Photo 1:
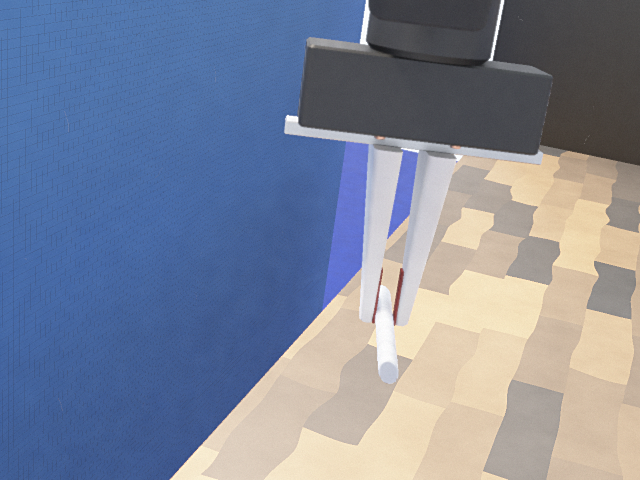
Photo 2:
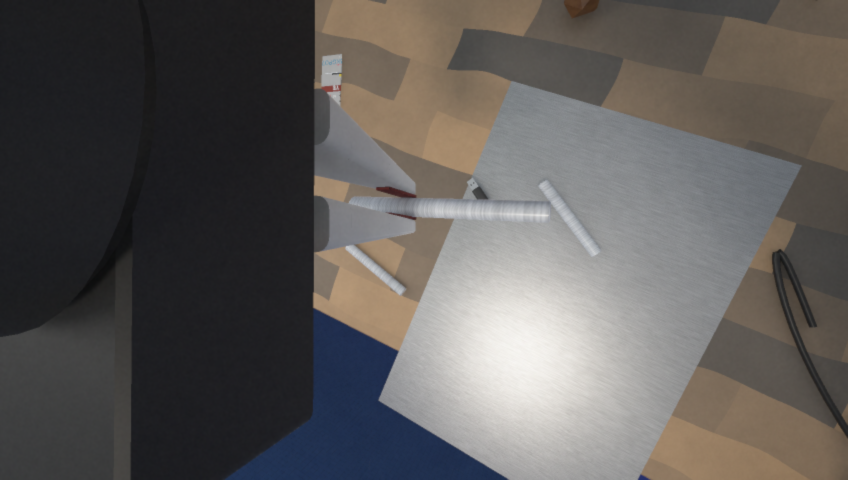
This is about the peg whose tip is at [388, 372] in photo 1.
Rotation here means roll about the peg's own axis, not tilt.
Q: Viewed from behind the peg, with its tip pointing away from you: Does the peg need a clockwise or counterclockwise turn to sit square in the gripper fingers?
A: counterclockwise
